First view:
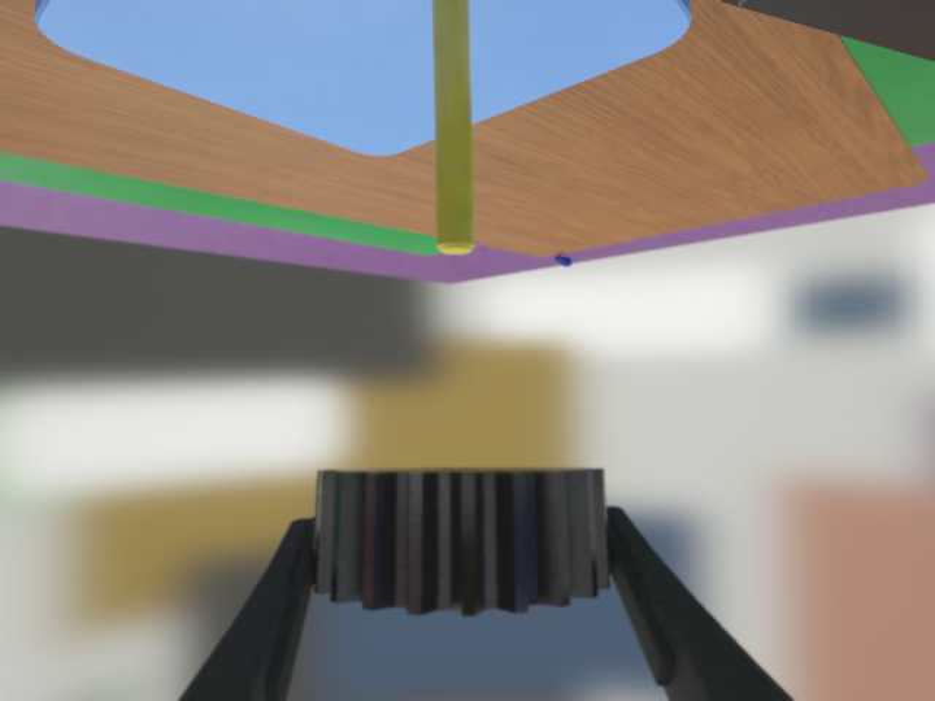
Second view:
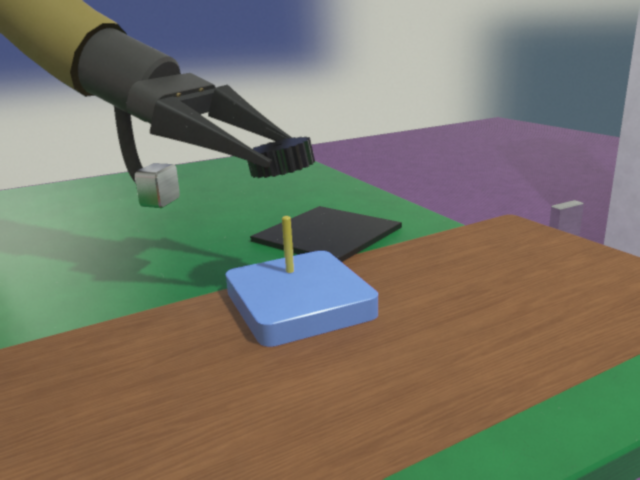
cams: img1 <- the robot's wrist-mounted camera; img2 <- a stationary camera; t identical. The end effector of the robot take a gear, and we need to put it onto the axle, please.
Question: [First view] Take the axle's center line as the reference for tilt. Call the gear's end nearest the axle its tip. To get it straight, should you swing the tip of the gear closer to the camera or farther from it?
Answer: closer
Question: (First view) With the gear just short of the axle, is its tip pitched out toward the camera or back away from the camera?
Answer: Back away from the camera
